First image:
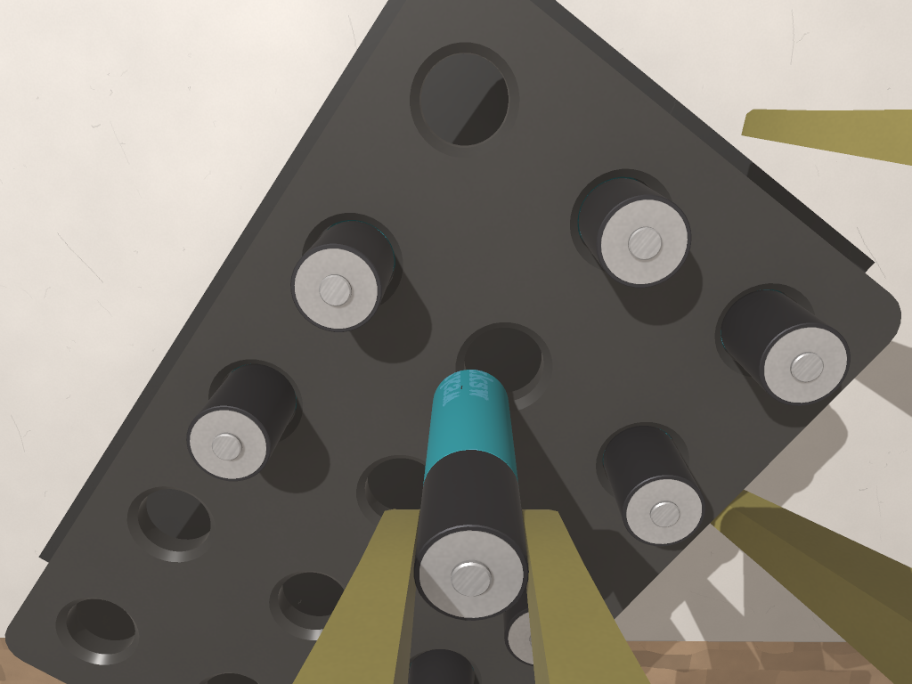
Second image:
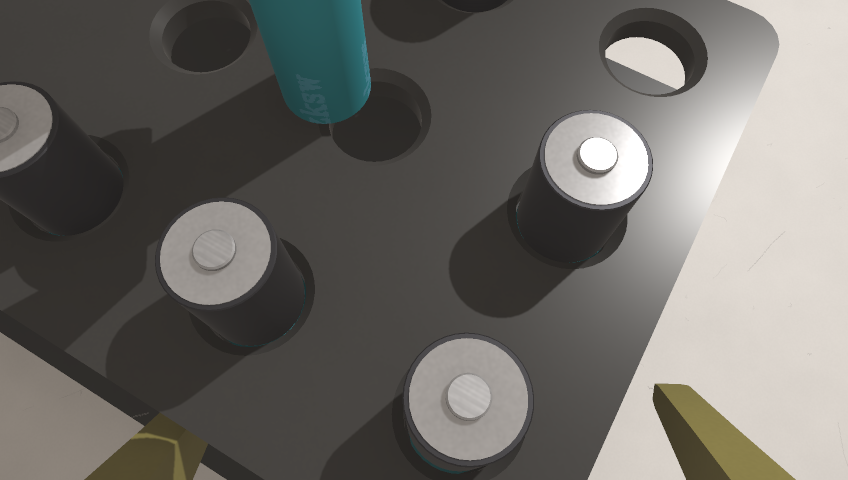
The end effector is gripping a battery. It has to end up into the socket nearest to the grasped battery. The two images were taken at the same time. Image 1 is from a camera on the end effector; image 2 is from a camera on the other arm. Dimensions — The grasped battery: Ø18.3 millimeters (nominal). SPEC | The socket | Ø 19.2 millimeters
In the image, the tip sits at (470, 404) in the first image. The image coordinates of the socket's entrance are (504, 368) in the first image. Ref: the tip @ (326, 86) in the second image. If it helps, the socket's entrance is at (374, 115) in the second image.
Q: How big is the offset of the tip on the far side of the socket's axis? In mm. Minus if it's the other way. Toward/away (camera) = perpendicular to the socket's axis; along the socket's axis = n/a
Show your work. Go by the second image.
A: The second image: tip at (326, 86), socket at (374, 115)
The first image: tip at (470, 404), socket at (504, 368)
Let g be the gap along the axis, d the offset away from the second image's camera, and s the offset to the right in the second image
s ≈ -8.6 mm
In the second image it looks 6.9 mm out along the axis: 0.54 g + 0.84 d + 0.05 s = 6.9
In the first image it looks -9.0 mm across the axis (right is positive): -1.0 d + 0.04 s = -9.0
Solving: g = 0.1 mm, d = 8.7 mm
Answer: +8.7

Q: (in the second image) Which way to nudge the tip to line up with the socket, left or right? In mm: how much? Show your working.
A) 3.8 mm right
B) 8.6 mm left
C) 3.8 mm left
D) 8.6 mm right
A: Tip at (326, 86), socket at (374, 115)
Gap along the axis ≈ 0.2 mm
Pushed straight in, it lands at (326, 87)
Its miss has a component of 41.9 px left
Scale that way ≈ 4.89 px/mm
Offset = 41.9 / 4.89 = 8.6 mm
Answer: D
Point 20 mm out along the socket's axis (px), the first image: (508, 403)
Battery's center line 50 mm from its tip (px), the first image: (471, 521)
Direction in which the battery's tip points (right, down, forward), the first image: [0.02, -0.34, 0.94]
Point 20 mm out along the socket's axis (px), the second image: (366, 52)
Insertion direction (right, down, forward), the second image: [0.00, 0.36, 0.93]
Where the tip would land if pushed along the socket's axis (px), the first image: (470, 403)
